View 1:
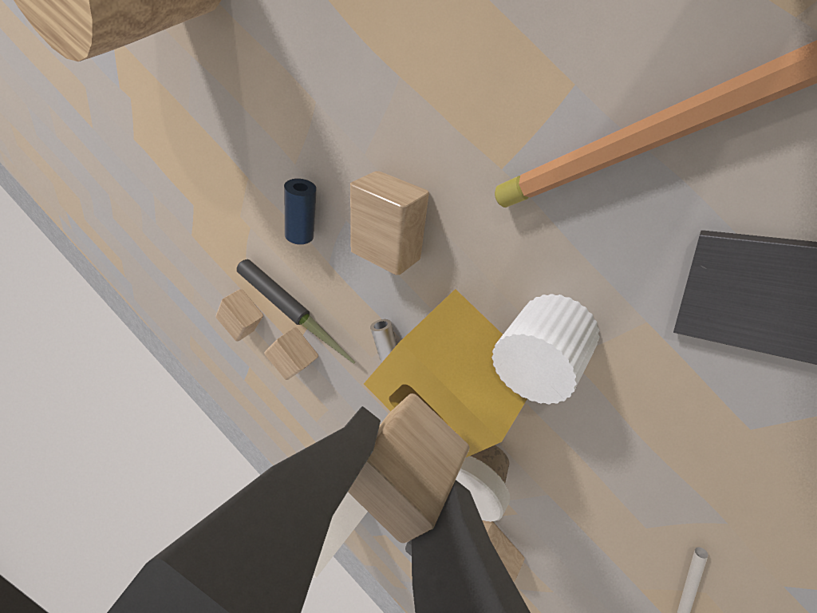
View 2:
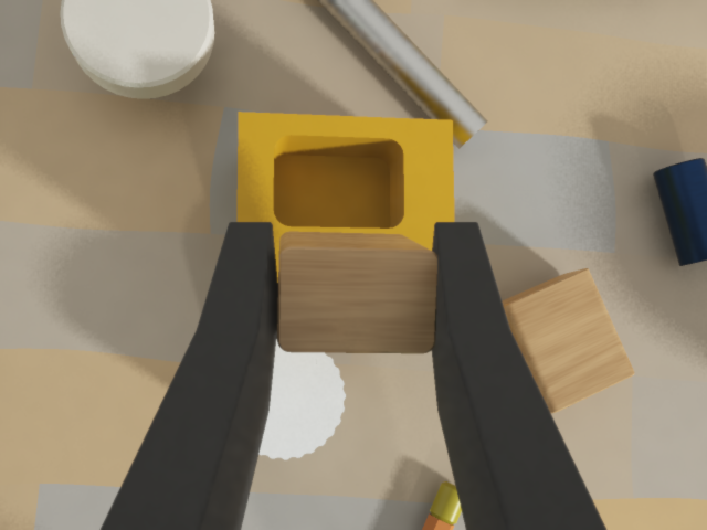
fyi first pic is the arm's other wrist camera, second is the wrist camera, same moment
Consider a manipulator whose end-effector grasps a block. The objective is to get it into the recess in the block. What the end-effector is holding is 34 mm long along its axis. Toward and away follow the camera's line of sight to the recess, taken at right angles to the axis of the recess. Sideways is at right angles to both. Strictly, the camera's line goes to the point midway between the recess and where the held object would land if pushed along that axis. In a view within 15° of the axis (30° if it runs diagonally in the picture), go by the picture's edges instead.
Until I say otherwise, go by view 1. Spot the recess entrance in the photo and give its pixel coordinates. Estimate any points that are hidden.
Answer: (421, 417)
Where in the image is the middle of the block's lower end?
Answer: (427, 430)
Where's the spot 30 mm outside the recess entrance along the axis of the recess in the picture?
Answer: (379, 468)
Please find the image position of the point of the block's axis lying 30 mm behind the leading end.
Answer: (389, 493)
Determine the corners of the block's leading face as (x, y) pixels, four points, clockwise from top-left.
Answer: (386, 415), (413, 390), (472, 447), (441, 467)
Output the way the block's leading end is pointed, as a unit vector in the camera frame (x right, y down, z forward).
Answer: [0.43, -0.40, 0.81]
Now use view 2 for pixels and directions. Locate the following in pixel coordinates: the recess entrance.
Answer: (339, 181)
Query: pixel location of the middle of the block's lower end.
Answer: (343, 275)
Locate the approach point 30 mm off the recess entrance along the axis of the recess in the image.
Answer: (357, 149)
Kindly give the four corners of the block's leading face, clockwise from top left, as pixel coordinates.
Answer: (279, 230), (409, 234), (405, 318), (277, 316)
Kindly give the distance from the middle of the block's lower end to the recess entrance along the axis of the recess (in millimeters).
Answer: 16.9 mm
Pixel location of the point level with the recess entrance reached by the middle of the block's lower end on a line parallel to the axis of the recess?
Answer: (334, 282)
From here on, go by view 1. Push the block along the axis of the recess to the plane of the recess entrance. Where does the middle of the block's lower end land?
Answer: (451, 400)
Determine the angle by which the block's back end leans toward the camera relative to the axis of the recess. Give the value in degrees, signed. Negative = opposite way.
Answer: 13
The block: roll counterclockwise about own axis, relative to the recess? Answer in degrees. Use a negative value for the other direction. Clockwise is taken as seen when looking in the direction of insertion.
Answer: -1
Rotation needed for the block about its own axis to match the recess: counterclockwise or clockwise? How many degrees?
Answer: counterclockwise, 1 degree
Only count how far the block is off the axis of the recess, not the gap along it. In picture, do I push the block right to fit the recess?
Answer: No
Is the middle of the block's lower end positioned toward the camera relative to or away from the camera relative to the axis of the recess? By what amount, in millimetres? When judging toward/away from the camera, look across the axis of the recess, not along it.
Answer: toward, 24.8 mm
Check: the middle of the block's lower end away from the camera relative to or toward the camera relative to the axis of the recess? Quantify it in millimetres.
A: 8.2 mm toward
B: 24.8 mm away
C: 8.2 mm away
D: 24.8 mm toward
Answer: D
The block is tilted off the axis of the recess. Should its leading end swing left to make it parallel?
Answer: no
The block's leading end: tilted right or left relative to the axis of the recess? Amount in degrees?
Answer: left, 5 degrees
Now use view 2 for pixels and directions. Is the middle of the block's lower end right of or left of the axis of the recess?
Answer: left
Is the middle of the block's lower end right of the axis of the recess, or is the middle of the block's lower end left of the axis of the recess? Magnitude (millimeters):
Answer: left, 1.2 mm
